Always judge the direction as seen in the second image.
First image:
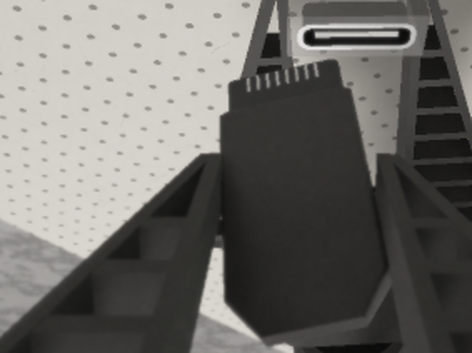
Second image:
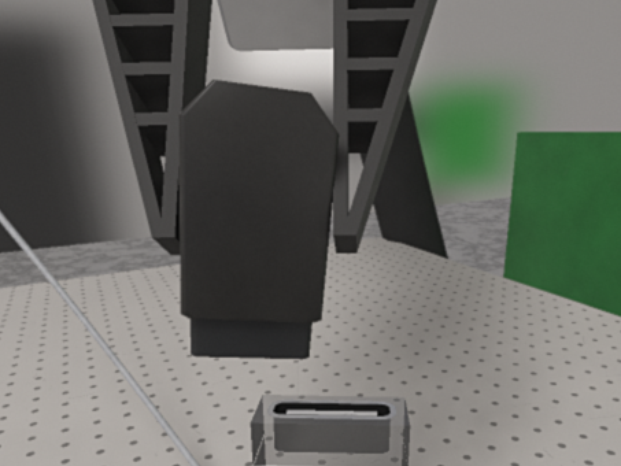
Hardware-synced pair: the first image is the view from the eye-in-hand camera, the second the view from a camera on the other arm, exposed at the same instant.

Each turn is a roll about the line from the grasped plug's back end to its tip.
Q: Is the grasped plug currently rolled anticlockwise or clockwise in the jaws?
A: anticlockwise

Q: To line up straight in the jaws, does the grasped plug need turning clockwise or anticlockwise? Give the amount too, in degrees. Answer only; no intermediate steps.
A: clockwise, 12°
